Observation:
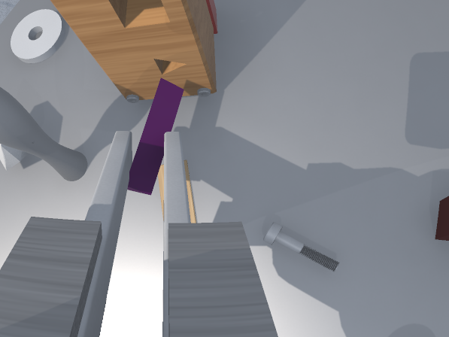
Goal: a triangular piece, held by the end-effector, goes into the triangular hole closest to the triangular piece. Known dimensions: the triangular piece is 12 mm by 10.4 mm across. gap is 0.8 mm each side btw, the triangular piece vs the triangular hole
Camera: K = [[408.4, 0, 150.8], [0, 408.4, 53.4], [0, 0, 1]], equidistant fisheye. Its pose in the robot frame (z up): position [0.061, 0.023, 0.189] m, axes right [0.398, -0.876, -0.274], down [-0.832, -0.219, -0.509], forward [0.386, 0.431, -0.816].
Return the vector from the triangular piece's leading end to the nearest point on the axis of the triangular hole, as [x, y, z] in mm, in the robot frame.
[0.0, 0.0, 2.8]

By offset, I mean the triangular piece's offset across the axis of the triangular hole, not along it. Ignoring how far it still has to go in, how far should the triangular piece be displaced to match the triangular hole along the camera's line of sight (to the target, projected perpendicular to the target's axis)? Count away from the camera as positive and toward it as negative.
-2.7 mm

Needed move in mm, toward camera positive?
2.7 mm

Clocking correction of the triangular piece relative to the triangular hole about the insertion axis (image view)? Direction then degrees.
CCW 14.6 deg

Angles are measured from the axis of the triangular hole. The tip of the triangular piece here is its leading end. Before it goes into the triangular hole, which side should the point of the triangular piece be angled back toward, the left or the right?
It should be angled back toward the left.

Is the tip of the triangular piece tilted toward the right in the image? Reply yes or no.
yes

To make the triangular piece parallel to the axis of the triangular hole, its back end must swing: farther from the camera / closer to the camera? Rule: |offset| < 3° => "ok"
closer

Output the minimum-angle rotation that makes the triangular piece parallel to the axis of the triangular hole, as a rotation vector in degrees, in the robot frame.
[0, 0, 16]

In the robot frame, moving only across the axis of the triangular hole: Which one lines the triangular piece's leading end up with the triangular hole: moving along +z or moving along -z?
+z

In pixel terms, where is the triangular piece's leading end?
(168, 85)

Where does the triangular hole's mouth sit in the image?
(167, 66)

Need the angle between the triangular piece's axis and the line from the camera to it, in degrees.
67.7

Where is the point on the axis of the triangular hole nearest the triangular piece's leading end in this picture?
(167, 82)

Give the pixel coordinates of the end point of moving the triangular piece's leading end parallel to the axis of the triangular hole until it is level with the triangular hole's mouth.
(169, 69)

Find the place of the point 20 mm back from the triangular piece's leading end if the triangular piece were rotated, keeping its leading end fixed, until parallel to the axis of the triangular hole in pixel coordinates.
(167, 128)
